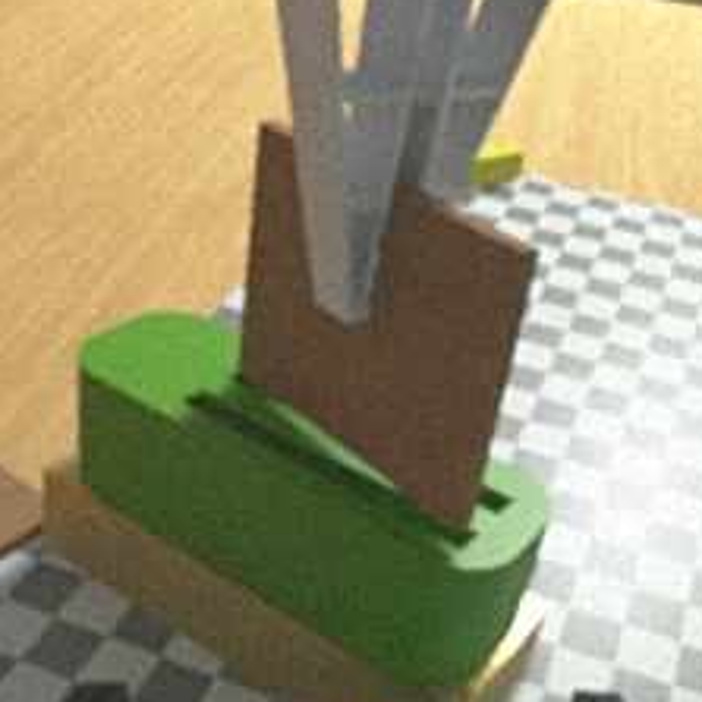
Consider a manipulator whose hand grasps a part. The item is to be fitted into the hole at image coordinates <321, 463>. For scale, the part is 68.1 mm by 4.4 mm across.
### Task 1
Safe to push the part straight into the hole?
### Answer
No. Twist the part 14° counterclockwise, as seen from its tail end. Shift the part 4.0 mm left and 4.2 mm towards the camera. Then guide it straight in.

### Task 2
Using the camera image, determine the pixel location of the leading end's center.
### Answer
(344, 441)

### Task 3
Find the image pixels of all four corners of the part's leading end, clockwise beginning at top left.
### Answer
(237, 370), (253, 366), (472, 525), (456, 532)

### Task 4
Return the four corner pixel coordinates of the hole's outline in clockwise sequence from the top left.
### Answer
(181, 399), (200, 389), (476, 533), (461, 548)

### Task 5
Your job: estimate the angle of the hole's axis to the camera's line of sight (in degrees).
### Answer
55°

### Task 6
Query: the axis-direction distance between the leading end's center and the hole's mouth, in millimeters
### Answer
3.3 mm

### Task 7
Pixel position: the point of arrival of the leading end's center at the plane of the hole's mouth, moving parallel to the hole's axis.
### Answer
(342, 454)
